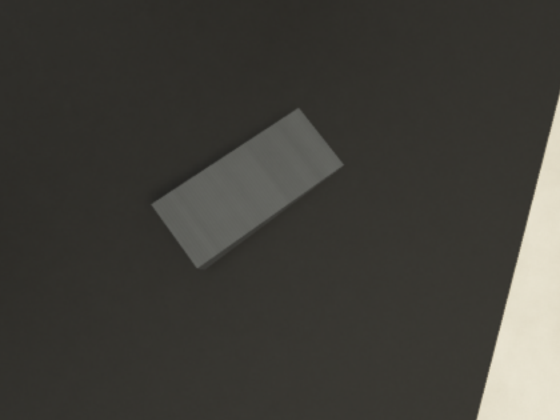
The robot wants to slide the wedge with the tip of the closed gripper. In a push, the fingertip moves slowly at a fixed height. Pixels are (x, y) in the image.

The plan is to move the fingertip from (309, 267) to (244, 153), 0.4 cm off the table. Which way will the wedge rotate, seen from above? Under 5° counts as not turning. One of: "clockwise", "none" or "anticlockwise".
anticlockwise
